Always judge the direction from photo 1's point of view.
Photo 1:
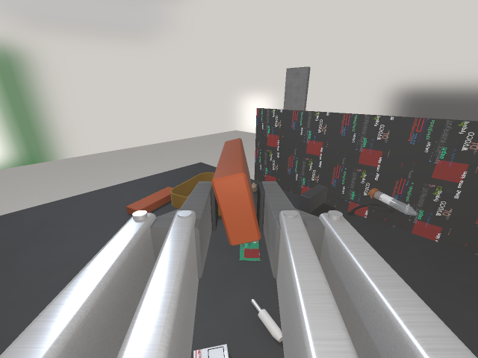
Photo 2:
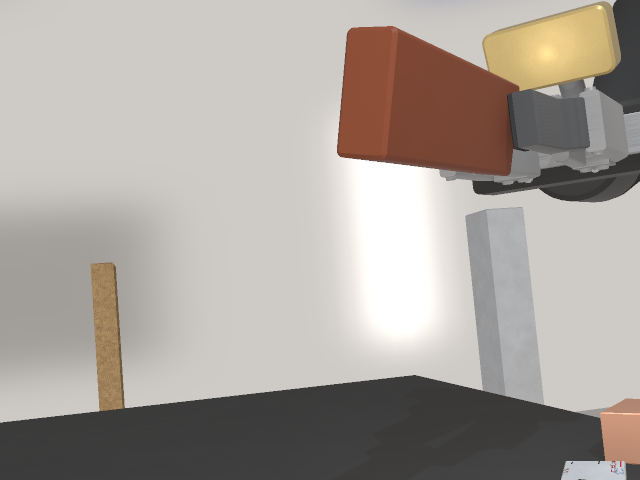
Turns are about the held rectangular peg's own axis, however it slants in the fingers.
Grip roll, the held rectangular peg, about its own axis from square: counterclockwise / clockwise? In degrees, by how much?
14 deg counterclockwise
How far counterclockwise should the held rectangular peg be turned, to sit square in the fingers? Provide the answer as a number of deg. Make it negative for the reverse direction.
-14
